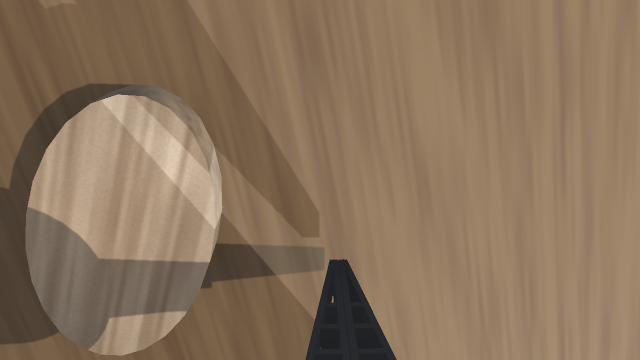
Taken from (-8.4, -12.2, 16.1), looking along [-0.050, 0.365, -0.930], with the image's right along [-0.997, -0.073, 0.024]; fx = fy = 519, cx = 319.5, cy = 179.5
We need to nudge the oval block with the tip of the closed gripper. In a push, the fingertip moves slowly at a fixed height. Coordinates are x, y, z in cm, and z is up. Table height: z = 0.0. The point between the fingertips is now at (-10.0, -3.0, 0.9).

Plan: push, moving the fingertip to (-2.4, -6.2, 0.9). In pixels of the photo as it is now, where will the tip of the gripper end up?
(102, 170)

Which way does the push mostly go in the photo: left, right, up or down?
left

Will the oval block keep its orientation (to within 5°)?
No.

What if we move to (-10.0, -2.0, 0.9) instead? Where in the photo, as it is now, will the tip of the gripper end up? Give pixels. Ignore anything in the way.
(335, 297)

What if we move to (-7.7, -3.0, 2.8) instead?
(265, 302)
